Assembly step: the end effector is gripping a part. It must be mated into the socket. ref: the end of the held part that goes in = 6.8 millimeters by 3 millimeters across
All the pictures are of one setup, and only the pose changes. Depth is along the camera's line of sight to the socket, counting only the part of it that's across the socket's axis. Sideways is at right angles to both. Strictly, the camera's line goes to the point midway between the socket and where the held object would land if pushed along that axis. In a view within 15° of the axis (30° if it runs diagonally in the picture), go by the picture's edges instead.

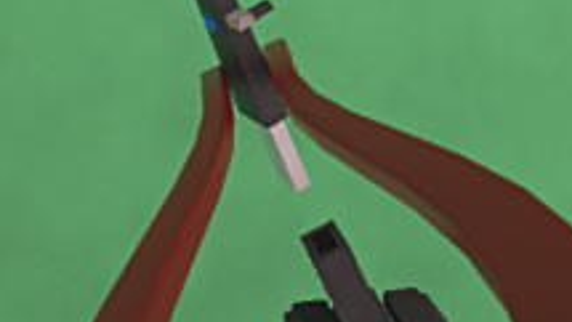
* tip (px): (295, 182)

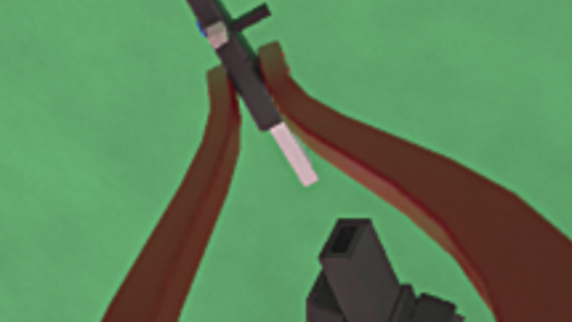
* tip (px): (308, 173)

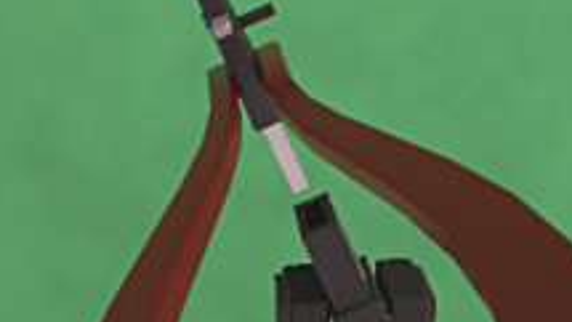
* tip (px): (299, 181)

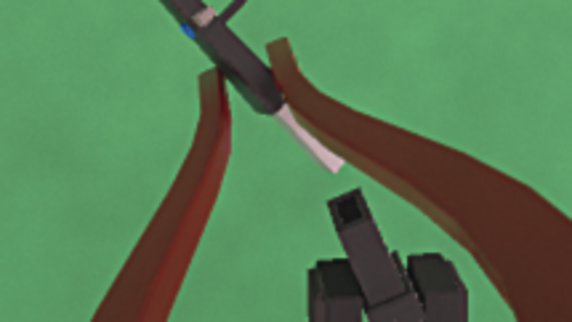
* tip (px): (333, 165)

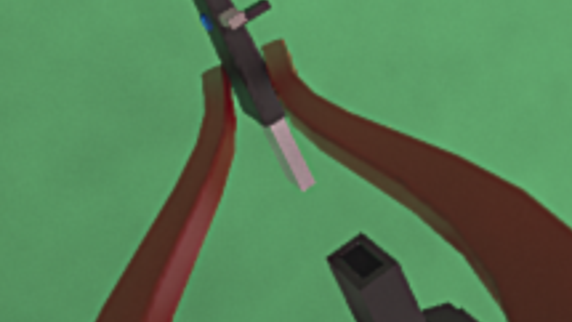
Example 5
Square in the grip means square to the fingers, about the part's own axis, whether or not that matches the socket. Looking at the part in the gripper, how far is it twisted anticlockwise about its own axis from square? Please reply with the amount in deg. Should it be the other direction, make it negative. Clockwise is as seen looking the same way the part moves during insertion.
20
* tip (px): (301, 181)

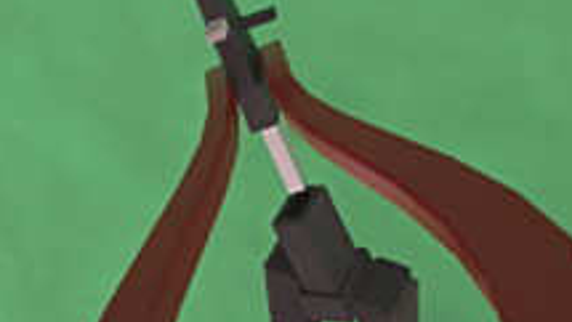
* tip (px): (297, 181)

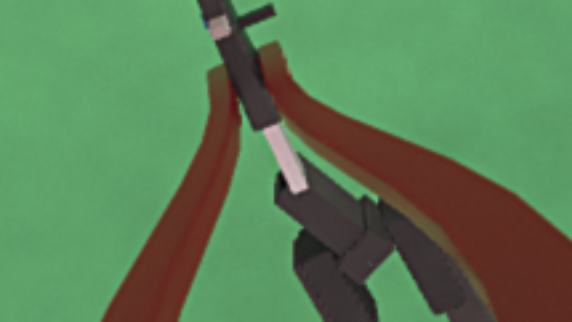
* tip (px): (299, 181)

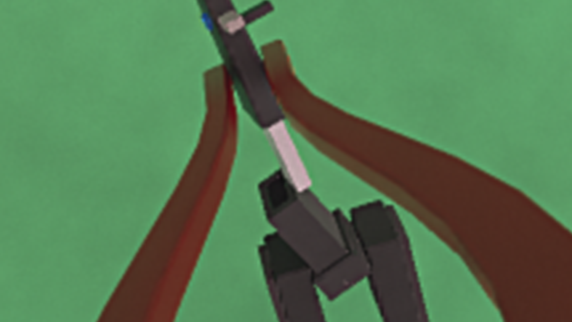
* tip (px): (299, 181)
